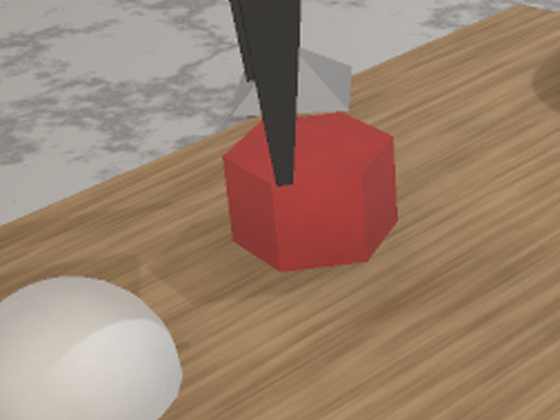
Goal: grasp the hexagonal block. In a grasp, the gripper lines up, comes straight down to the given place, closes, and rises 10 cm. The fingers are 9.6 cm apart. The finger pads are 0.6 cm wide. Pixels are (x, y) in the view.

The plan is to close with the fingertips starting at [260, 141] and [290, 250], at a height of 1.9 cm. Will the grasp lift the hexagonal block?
Yes.
